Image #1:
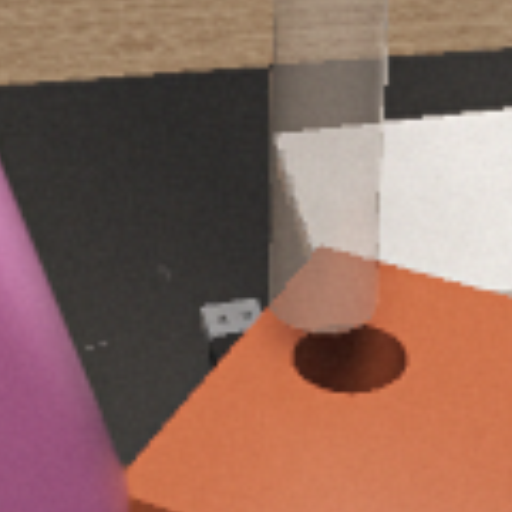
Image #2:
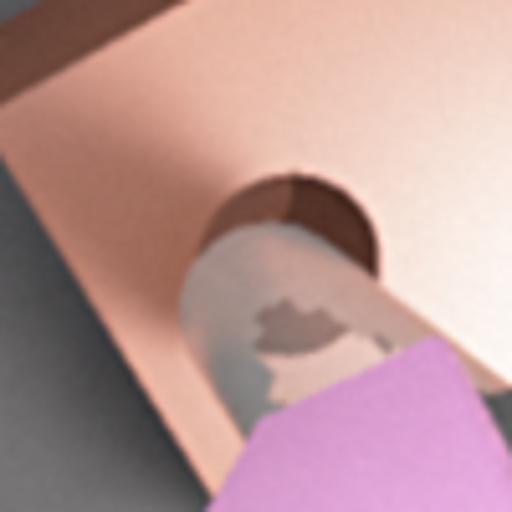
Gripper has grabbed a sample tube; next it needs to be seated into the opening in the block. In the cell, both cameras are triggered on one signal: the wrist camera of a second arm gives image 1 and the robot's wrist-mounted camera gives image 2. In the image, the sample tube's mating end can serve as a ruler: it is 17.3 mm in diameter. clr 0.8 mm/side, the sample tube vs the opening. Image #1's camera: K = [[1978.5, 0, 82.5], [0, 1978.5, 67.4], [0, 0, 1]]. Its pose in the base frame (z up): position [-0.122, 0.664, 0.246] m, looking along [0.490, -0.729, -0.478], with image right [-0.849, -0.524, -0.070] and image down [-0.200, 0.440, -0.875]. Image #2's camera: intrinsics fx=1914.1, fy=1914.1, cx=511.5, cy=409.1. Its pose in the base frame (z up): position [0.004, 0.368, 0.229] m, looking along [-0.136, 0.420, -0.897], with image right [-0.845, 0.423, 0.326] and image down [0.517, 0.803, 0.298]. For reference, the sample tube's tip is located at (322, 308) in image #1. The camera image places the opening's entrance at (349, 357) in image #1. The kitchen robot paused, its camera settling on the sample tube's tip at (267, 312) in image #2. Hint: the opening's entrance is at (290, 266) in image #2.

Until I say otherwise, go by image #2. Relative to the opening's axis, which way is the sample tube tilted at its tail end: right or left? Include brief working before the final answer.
Leading end at (267, 312)
30 mm back along its center line: (332, 381)
If it were straight, that would be at (346, 405)
The difference has a component of 12.8 px left
At about 12.1 px/mm, that's 12.8 / 12.1 = 1.1 mm
Its tail end leans asin(1.1 / 30) = 2° that way, so its leading end points right
=> Left
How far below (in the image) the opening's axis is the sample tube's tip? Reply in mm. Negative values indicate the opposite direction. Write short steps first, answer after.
Leading end at (267, 312), opening at (290, 266)
Gap along the axis ≈ 8.3 mm
Pushed straight in, it lands at (250, 291)
Its miss has a component of 21.6 px down in the image
Scale that way ≈ 9.8 px/mm
Offset = 21.6 / 9.8 = 2.2 mm
=> 2.2
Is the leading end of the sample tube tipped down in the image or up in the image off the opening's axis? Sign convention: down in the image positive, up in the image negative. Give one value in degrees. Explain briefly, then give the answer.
Leading end at (267, 312)
30 mm back along its center line: (332, 381)
If it were straight, that would be at (346, 405)
The difference has a component of 24.7 px up in the image
At about 11.78 px/mm, that's 24.7 / 11.78 = 2.1 mm
Its tail end leans asin(2.1 / 30) = 4° that way, so its leading end points down in the image
=> 4
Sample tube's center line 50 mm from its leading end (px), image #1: (329, 26)
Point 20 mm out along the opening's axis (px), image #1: (348, 255)
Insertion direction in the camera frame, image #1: [0.07, 0.88, 0.48]
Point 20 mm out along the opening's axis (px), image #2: (340, 317)
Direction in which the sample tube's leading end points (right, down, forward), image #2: [-0.29, -0.23, 0.93]
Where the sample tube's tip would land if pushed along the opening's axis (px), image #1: (323, 350)
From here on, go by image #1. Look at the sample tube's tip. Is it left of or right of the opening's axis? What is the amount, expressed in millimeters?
Left, 4.3 mm
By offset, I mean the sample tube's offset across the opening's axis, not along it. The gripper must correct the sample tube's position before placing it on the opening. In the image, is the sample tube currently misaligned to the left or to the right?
To the left
